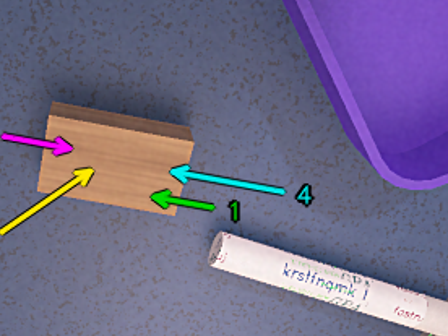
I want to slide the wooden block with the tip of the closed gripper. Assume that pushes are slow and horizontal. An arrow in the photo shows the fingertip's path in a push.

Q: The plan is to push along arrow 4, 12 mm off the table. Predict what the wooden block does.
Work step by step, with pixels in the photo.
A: The push goes from (282, 191) to (173, 171).
In the photo, it goes mostly left.
The center of mass is at (113, 158).
The push's line passes through the center of mass.
Pushing left, through the center of mass, slides it with almost no turn.
Answer: It slides along with almost no turn.
